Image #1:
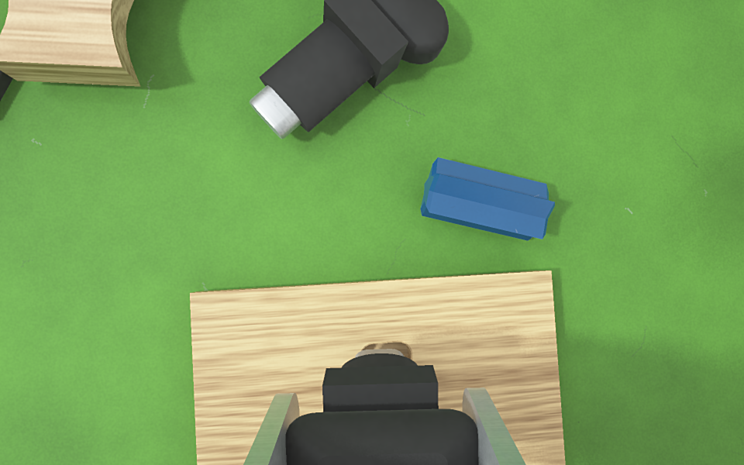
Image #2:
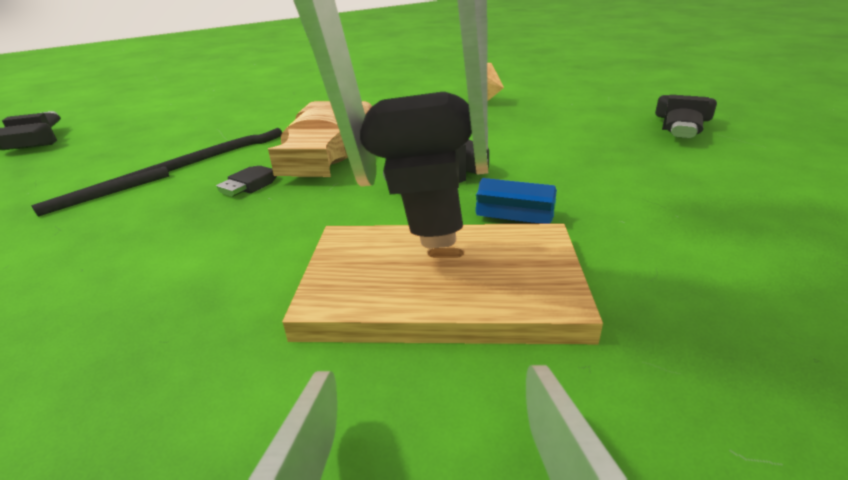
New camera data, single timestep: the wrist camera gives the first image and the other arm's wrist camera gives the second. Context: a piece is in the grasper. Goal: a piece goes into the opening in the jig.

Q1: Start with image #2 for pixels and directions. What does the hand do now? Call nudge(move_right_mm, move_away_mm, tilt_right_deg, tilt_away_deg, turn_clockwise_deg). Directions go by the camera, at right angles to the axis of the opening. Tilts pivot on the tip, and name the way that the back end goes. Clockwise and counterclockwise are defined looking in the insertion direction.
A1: nudge(2.6, 0.2, 7, 10, -1)
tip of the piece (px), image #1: (379, 361)
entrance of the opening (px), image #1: (386, 356)
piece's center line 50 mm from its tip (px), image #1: (382, 452)
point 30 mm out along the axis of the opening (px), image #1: (402, 376)
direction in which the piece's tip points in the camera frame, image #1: [0.00, -0.13, 0.99]
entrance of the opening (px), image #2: (445, 252)
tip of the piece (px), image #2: (438, 241)
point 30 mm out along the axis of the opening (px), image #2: (444, 184)
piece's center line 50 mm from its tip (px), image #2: (417, 129)
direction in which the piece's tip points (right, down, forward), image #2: [0.16, 0.74, 0.66]
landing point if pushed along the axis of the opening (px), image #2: (439, 252)
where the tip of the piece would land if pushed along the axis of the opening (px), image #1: (377, 358)
